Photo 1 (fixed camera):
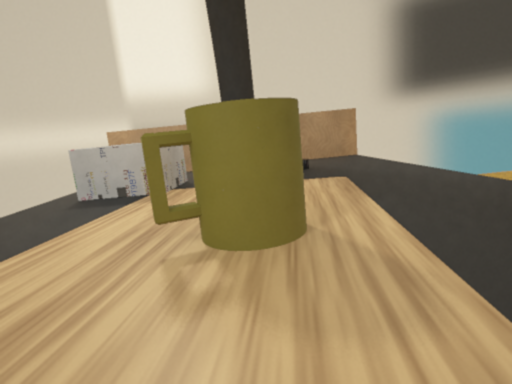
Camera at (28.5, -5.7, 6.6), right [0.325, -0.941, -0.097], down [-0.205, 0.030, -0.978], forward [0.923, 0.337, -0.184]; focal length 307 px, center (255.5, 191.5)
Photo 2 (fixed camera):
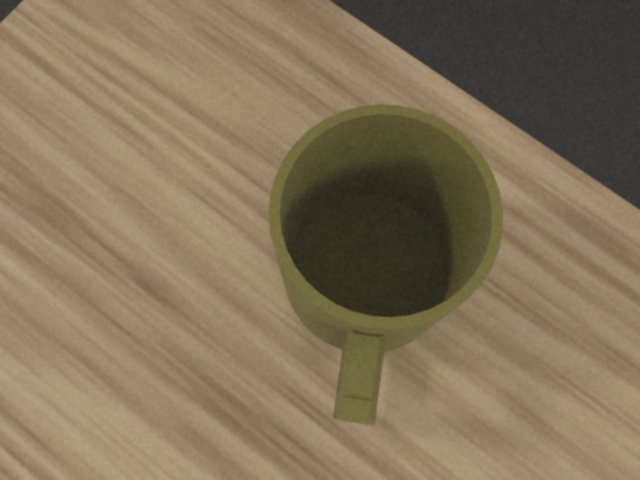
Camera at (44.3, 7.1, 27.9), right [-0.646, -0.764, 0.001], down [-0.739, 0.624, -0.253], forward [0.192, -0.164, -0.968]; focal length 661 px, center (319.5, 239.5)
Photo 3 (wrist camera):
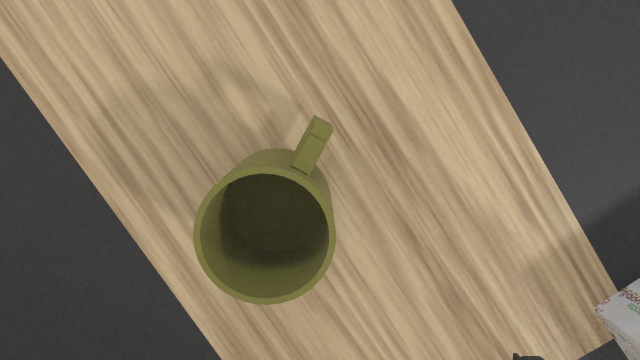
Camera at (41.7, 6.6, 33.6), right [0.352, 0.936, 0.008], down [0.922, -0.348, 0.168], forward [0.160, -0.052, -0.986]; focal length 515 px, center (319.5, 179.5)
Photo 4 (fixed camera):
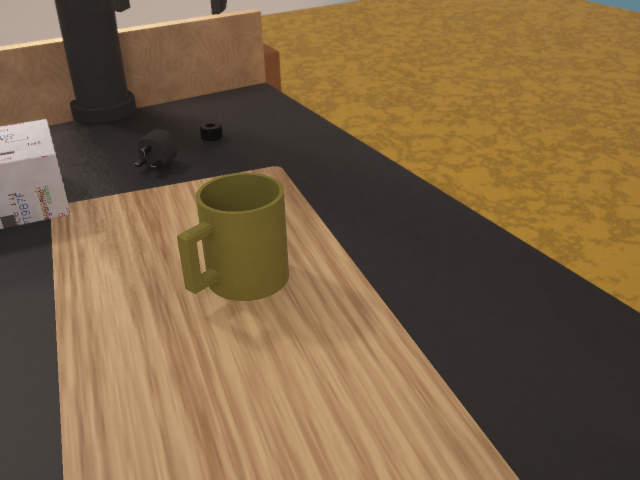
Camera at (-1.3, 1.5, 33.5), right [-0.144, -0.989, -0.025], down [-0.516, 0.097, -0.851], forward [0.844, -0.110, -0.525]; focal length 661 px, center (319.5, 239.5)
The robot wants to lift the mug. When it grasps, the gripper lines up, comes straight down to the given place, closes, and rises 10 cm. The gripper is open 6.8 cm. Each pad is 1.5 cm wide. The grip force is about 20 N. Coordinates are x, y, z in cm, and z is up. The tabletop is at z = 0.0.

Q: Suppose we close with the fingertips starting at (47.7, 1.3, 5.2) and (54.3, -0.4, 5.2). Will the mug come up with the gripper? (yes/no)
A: yes
